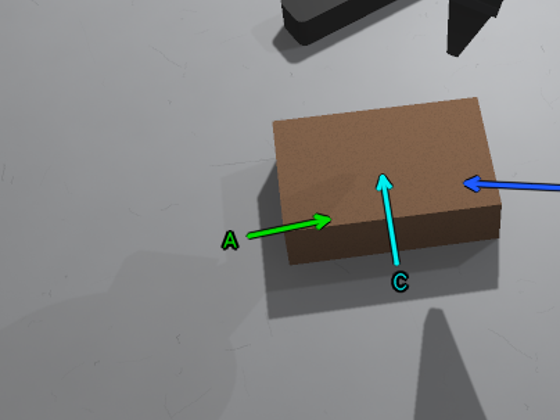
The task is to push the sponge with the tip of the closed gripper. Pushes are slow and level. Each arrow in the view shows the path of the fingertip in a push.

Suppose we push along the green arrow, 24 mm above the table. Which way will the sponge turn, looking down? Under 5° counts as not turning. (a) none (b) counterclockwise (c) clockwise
b

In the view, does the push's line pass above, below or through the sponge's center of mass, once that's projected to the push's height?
Below it

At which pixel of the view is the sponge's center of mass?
(385, 179)

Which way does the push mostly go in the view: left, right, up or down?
right

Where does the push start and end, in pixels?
From (249, 235) to (327, 219)
